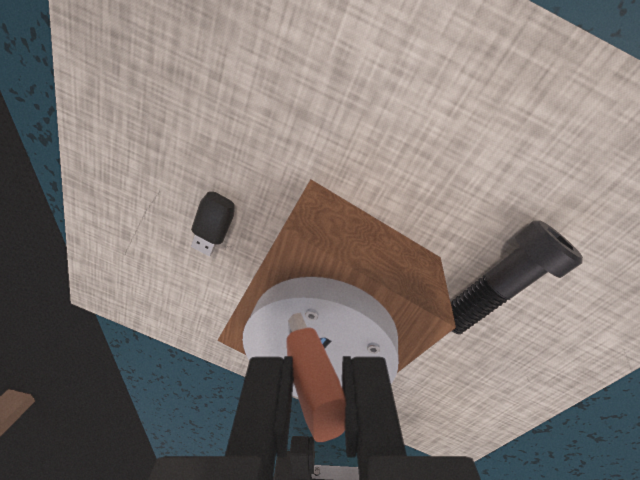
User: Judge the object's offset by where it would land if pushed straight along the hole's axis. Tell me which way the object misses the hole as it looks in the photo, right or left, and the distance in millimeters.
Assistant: Left, 9.8 millimeters

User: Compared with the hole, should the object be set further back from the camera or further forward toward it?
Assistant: Further back

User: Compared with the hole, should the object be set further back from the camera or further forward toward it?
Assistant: Further back

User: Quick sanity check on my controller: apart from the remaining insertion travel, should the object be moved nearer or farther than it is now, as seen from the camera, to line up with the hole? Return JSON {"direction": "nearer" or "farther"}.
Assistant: {"direction": "farther"}

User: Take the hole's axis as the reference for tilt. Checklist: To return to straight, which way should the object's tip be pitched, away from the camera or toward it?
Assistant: The tip should be pitched 14.5° toward the camera.

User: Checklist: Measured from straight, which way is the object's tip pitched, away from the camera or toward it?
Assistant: The tip is pitched 14.5° away from the camera.

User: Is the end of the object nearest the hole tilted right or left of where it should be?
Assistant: left

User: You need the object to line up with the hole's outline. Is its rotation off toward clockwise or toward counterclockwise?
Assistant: It's off toward counterclockwise.
